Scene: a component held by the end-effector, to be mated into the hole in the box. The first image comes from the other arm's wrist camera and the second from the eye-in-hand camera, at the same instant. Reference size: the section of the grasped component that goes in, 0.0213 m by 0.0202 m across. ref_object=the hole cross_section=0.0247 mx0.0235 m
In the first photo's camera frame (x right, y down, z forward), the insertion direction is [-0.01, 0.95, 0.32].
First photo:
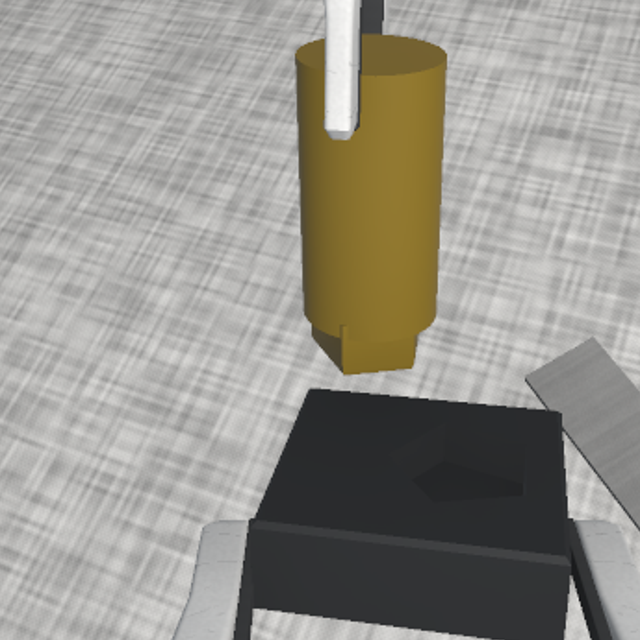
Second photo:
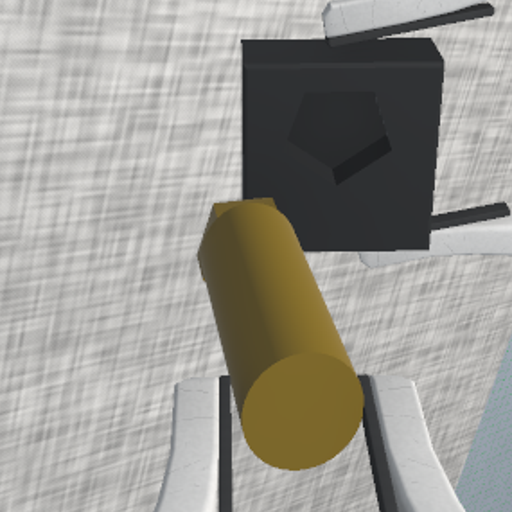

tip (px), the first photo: [369, 345]
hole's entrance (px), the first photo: [463, 462]
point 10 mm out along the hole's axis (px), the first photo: [466, 410]
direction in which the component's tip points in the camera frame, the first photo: [0.01, 0.89, 0.46]
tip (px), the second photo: [242, 233]
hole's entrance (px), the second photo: [337, 134]
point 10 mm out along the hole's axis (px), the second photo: [343, 155]
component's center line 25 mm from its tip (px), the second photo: [264, 299]
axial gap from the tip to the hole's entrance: 9.6 mm
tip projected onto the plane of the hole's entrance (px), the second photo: [241, 211]
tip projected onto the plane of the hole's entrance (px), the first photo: [368, 389]

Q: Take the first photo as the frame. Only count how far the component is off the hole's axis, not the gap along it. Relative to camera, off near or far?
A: Far

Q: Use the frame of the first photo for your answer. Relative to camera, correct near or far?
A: Near

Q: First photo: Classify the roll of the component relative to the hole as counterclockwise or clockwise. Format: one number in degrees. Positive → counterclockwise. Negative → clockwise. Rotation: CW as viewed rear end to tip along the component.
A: 0.9

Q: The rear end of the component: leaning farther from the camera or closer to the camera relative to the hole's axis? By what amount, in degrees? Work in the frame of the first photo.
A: 8.8° closer

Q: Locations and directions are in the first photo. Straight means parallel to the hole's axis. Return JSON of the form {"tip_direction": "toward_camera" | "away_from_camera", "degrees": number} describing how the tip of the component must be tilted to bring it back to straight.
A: {"tip_direction": "toward_camera", "degrees": 8.8}
